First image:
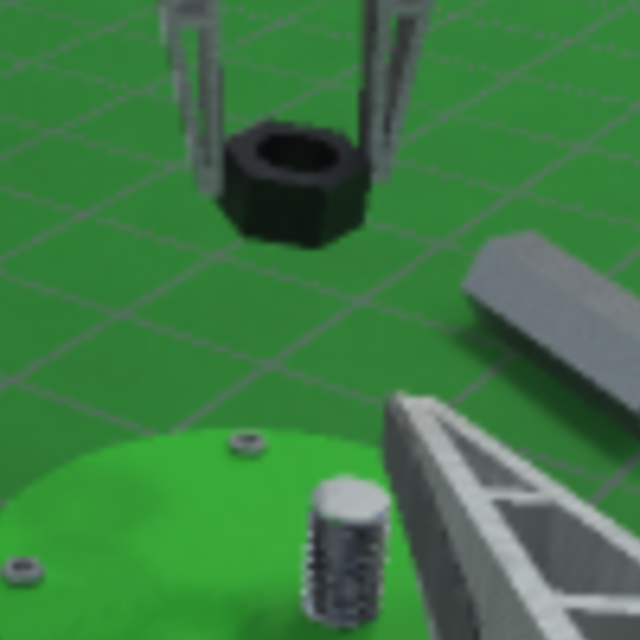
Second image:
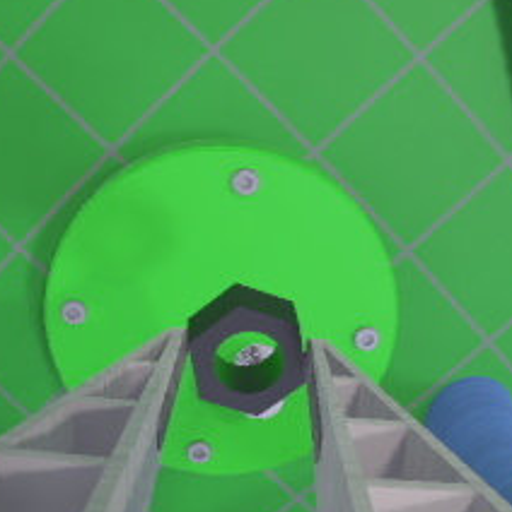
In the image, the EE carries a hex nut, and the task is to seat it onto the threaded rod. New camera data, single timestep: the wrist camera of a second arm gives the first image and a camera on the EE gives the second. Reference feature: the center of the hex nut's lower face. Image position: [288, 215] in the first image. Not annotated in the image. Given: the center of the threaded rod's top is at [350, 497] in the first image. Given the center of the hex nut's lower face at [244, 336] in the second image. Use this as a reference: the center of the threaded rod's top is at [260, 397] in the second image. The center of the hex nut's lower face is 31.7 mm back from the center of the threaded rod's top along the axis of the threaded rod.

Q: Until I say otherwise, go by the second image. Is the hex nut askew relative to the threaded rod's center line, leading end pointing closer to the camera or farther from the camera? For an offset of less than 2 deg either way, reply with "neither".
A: closer
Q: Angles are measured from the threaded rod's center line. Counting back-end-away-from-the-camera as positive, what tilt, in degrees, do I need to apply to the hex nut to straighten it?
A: -5 degrees
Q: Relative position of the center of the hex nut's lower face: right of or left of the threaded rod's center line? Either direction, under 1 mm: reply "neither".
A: left
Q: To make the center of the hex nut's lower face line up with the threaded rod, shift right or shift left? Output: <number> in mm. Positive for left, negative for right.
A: -2
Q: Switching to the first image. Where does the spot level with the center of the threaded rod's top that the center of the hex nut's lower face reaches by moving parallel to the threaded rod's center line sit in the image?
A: [275, 403]
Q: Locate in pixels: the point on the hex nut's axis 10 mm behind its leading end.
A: [297, 154]
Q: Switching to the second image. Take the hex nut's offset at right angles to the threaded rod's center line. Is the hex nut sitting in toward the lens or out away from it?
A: in
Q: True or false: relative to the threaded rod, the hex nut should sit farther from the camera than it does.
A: True
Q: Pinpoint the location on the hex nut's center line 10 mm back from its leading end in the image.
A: [248, 362]
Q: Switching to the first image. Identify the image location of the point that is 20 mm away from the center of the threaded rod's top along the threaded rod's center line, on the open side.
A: [361, 374]
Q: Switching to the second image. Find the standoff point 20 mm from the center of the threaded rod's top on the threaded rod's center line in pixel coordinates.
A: [263, 439]
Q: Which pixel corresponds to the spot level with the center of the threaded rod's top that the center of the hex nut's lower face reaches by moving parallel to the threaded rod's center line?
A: [243, 281]
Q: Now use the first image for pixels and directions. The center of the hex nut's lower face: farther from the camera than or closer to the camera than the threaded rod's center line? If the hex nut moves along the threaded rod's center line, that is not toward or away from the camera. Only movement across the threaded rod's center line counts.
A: farther
